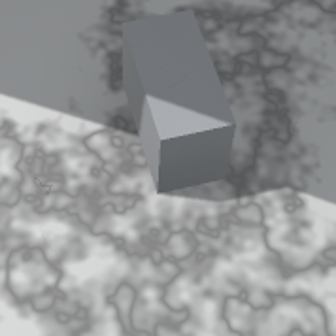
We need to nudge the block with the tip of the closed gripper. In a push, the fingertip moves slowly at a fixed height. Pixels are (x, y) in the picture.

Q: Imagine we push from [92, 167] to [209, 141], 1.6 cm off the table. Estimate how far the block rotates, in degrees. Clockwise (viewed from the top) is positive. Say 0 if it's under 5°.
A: -51
